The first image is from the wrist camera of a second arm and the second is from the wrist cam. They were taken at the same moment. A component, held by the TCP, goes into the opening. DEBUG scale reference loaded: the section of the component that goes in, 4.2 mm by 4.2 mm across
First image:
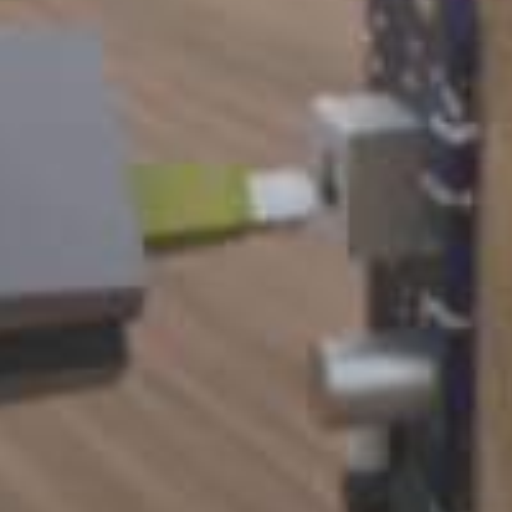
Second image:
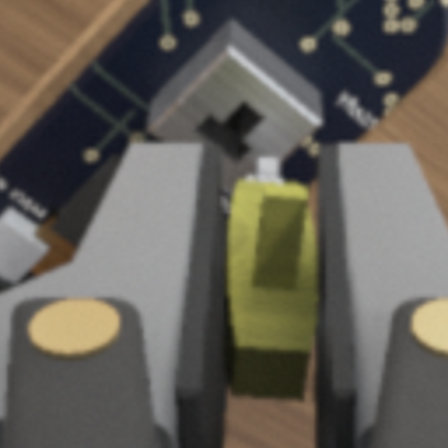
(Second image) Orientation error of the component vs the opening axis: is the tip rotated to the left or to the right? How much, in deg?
1 degree left

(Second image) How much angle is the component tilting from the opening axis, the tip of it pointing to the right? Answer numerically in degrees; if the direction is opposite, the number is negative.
-1

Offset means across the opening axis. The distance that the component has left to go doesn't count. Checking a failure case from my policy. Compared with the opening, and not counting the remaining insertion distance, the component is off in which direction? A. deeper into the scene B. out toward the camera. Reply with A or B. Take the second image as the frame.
A

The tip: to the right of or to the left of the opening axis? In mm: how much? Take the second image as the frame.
2.7 mm right

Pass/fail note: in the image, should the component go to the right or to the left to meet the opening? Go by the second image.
To the left

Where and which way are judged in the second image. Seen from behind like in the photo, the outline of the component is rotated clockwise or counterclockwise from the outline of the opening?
counterclockwise
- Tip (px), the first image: (311, 197)
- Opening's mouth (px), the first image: (329, 178)
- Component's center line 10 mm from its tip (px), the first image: (190, 208)
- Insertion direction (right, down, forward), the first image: [0.94, -0.10, 0.33]
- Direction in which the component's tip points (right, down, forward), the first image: [0.93, -0.11, 0.35]
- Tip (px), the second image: (265, 171)
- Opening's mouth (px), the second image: (234, 128)
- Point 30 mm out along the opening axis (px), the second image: (225, 338)
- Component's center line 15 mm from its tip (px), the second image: (268, 270)
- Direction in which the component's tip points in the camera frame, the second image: [-0.02, -0.47, 0.88]
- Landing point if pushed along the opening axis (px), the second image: (265, 156)
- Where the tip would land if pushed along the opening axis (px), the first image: (342, 194)
